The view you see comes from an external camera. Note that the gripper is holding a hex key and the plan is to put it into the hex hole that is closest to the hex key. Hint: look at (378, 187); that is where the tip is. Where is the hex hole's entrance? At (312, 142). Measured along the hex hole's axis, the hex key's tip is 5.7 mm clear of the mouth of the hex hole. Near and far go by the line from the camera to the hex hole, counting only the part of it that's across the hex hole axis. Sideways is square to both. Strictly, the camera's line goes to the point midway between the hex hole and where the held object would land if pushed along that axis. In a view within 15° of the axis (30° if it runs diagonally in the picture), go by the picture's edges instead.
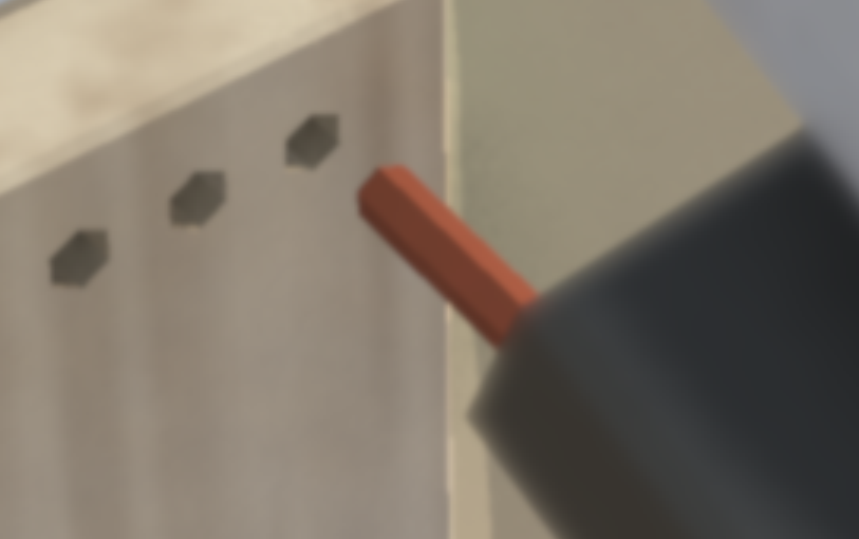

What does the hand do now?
Swing the hex key's tail end 3 degrees to the near side, pivoting on its tip. Roll it 6 degrees clockwise, as seen from its tail end. Shift the hex key 0.1 cm toward the bottom of the picture and 0.1 cm to the far side. Then push it straight in.
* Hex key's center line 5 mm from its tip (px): (439, 246)
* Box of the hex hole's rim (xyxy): [285, 113, 339, 171]
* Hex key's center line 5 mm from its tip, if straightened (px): (439, 242)
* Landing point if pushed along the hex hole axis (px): (310, 127)
